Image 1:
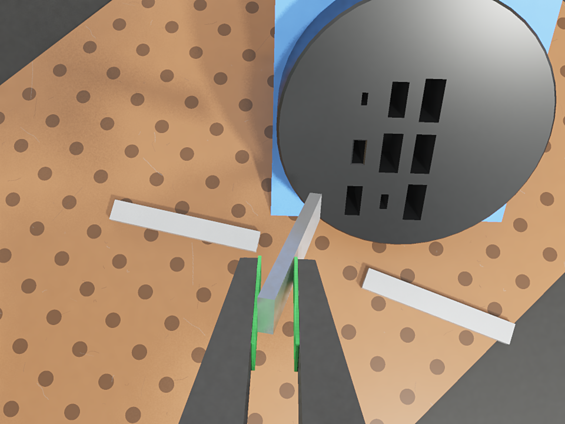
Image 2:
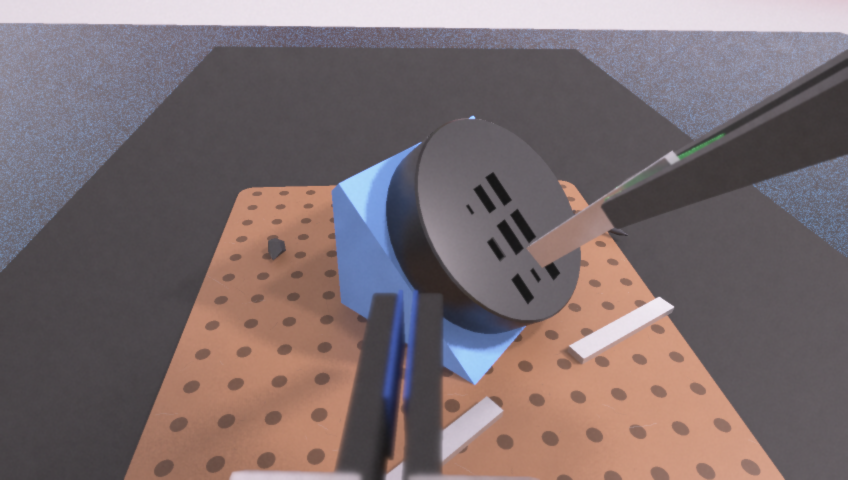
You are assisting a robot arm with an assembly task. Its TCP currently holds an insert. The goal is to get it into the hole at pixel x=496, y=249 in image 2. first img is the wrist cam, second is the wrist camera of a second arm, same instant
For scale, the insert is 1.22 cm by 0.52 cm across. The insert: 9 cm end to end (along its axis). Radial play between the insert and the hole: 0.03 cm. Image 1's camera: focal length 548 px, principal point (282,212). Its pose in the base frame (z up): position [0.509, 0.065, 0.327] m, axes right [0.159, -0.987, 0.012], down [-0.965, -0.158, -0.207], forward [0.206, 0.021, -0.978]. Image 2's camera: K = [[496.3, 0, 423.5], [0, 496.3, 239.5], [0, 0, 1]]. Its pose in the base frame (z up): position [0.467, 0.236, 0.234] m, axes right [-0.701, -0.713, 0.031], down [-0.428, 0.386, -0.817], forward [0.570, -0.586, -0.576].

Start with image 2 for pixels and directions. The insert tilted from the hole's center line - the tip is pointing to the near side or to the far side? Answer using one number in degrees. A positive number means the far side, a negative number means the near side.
+14
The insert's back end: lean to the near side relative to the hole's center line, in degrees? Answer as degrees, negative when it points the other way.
+14
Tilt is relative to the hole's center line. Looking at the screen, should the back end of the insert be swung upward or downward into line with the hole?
downward
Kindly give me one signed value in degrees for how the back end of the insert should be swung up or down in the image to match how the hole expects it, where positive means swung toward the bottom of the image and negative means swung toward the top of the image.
+5°
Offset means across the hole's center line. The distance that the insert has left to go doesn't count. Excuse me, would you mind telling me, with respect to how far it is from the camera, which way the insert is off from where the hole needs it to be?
Too near the camera
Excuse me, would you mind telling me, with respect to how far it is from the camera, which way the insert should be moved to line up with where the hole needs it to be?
Farther from the camera
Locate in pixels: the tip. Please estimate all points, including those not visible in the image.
(537,255)
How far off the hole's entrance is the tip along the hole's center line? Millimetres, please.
41.8 mm
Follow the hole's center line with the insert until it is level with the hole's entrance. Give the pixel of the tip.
(482,279)
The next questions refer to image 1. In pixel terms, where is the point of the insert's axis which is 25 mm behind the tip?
(304,228)
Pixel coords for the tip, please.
(314,206)
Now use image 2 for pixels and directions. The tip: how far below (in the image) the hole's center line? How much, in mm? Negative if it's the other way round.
+12.1
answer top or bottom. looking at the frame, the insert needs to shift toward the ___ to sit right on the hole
top
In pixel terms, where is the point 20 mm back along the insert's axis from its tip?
(560,240)
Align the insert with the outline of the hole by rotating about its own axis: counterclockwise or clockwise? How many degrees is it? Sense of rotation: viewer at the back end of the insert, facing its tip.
0°
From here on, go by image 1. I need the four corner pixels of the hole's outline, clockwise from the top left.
(354,140), (365,141), (363,164), (351,163)
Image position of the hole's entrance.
(358,152)
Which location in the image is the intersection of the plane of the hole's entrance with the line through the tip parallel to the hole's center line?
(311,164)
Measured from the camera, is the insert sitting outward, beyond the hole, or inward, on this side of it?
Outward
